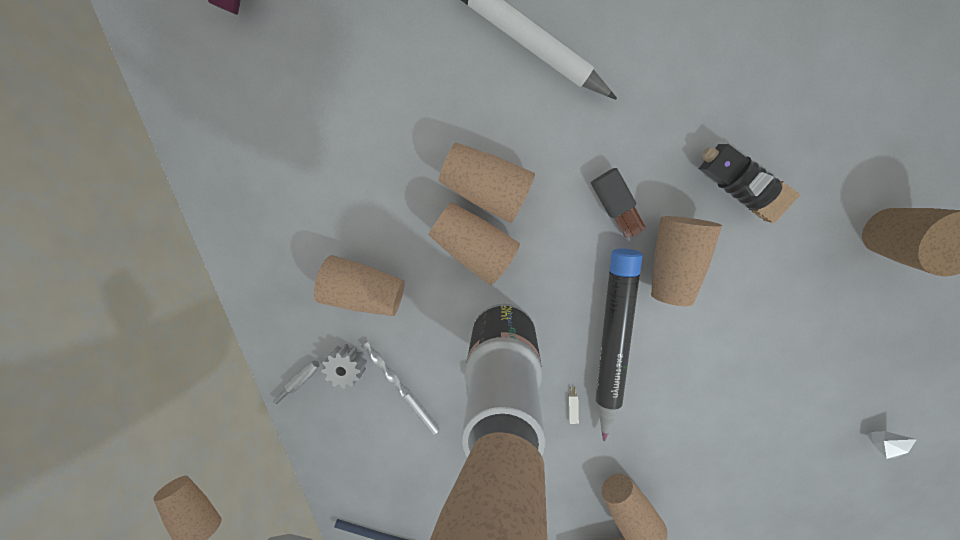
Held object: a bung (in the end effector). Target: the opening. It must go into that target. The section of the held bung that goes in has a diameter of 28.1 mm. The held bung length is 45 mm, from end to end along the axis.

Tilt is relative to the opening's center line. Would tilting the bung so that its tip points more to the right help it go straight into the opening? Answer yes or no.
no

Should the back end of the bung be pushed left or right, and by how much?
Right, 10.4°

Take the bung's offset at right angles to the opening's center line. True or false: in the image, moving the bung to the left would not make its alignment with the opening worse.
True

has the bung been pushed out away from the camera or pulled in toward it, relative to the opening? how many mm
pulled in toward the camera, 21.7 mm

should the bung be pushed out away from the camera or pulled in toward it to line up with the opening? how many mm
pushed out away from the camera, 21.7 mm

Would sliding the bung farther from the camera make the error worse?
No

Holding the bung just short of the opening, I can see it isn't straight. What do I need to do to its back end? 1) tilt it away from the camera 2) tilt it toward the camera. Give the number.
2

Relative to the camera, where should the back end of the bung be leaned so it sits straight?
Toward the camera

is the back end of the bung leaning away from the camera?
yes
